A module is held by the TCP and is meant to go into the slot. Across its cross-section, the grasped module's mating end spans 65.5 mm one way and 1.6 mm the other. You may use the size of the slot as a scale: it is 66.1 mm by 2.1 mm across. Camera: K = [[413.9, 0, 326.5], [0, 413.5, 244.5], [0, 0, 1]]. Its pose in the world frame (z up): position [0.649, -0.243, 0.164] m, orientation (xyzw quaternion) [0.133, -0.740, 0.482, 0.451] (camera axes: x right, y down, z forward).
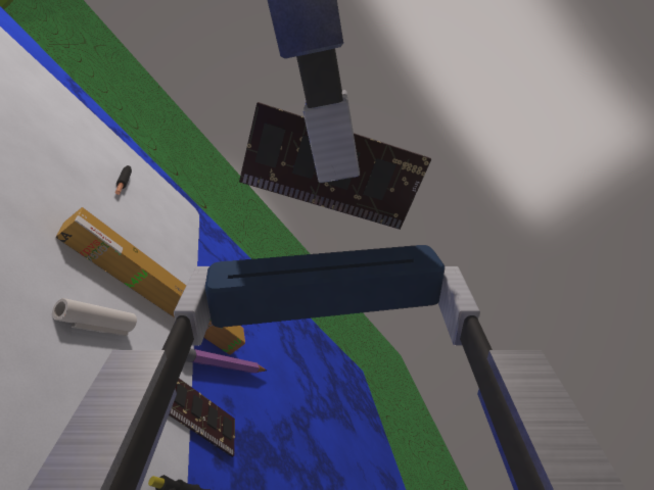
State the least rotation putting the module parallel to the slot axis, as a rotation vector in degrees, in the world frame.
[1, 18, -2]
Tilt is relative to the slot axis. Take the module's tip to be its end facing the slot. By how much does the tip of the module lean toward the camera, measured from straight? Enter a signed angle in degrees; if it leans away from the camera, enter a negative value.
2°
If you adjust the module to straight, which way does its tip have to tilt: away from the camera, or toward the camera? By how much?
Away from the camera, 2 degrees
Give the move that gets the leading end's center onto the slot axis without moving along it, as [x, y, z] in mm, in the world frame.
[3.1, 25.8, -4.3]
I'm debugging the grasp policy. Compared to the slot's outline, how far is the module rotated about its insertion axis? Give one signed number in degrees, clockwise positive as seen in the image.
10°
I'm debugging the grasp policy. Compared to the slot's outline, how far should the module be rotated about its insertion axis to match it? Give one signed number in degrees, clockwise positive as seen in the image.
-10°
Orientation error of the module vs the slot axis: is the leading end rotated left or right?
Left
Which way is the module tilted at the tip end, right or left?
Left
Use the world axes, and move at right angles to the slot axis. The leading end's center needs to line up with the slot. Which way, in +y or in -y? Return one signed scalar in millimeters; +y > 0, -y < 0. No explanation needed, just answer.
25.8
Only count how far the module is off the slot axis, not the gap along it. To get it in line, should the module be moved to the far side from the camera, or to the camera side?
To the camera side, 26.3 mm.
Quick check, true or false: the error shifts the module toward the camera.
False
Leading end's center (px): (321, 205)
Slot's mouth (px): (323, 268)
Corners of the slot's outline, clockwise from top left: (229, 275), (411, 259), (413, 262), (229, 278)
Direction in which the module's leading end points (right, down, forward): [-0.30, 0.84, 0.46]
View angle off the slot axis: 56 deg
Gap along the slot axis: 11.6 mm
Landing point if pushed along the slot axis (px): (321, 231)
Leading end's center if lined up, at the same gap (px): (323, 240)
